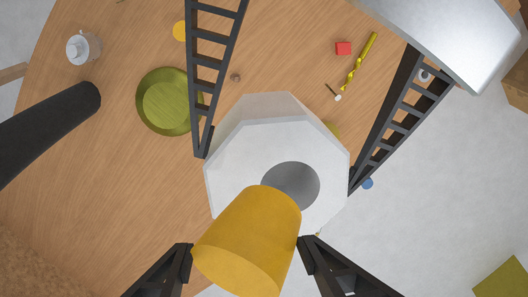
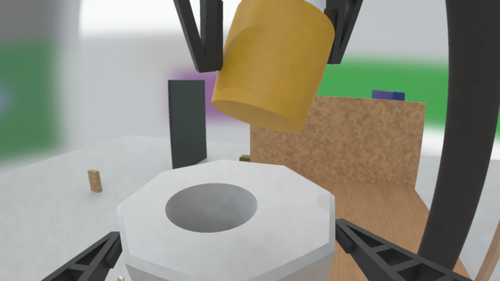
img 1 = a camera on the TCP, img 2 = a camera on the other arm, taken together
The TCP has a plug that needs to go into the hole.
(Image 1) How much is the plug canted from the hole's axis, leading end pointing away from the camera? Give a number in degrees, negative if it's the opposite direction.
-9

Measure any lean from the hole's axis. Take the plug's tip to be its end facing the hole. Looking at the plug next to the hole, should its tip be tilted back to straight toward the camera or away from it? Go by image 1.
Its tip should be tilted back away from the camera.

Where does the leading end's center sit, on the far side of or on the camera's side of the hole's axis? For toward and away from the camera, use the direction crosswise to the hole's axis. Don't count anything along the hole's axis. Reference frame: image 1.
camera's side

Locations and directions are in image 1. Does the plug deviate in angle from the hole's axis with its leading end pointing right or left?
right

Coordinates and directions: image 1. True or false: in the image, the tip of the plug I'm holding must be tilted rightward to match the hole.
False

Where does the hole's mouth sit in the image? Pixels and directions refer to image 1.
(290, 189)

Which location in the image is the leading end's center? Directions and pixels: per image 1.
(269, 210)

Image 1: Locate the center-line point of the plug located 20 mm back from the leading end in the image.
(247, 250)

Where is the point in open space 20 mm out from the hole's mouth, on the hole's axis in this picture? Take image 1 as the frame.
(296, 211)

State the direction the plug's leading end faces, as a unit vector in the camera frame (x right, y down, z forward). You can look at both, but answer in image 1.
[0.38, -0.54, 0.75]

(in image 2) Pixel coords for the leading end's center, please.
(255, 117)

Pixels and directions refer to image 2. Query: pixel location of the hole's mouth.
(211, 204)

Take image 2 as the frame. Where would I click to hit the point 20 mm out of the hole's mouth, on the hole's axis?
(206, 147)

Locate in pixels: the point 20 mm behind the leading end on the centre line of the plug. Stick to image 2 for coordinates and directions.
(275, 56)

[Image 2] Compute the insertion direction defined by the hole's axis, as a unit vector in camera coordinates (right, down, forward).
[0.00, 0.95, 0.31]

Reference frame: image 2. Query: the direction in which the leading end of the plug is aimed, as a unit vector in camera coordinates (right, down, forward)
[-0.29, 0.95, -0.12]

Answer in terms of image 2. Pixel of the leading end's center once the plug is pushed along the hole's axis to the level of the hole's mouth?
(255, 207)

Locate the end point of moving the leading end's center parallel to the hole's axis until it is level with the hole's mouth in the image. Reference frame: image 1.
(264, 176)

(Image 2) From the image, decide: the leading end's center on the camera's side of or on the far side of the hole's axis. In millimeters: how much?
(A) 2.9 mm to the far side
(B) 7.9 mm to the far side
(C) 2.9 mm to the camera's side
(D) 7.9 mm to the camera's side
C

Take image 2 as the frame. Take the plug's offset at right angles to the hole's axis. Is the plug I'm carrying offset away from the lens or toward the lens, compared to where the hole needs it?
It's offset toward the lens.
